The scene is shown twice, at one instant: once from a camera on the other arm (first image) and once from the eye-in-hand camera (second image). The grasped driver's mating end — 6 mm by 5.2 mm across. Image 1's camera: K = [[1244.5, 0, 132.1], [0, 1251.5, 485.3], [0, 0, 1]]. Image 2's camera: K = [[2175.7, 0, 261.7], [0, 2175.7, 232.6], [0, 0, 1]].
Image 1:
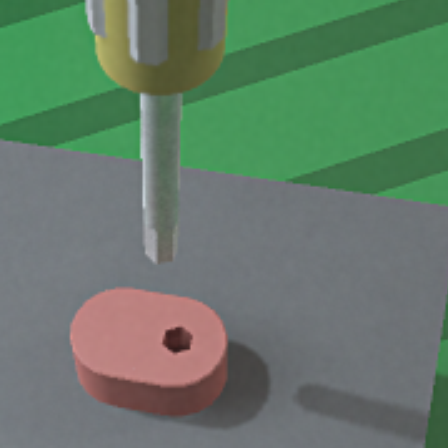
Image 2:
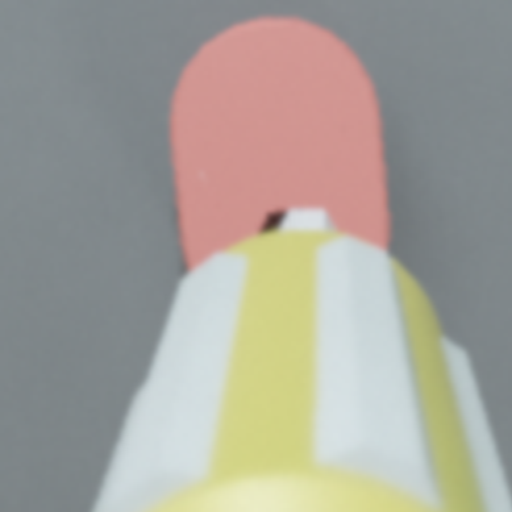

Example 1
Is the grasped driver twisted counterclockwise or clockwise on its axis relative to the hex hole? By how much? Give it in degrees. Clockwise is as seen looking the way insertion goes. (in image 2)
5° clockwise
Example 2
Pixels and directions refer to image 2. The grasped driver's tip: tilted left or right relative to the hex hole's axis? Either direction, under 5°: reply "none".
none
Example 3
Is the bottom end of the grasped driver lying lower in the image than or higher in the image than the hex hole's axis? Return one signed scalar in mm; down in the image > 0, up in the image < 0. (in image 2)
-3
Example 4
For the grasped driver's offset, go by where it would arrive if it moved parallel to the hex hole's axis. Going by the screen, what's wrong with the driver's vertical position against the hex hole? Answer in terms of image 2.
It's high
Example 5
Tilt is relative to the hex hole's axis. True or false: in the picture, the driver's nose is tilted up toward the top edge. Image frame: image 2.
True
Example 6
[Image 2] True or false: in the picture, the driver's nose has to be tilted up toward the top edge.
False
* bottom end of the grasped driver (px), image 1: (161, 251)
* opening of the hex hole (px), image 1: (177, 339)
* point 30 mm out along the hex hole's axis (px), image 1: (172, 248)
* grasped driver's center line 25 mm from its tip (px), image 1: (161, 160)
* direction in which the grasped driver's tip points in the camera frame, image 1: [0.02, 0.41, 0.91]
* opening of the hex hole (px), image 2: (287, 238)
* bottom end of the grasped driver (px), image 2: (307, 240)
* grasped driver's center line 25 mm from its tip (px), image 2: (306, 295)
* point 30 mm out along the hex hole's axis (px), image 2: (283, 282)
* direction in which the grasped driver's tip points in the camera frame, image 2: [0.03, -0.16, 0.99]
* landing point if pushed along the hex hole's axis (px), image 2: (308, 208)
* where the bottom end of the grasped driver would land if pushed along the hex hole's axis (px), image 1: (166, 327)
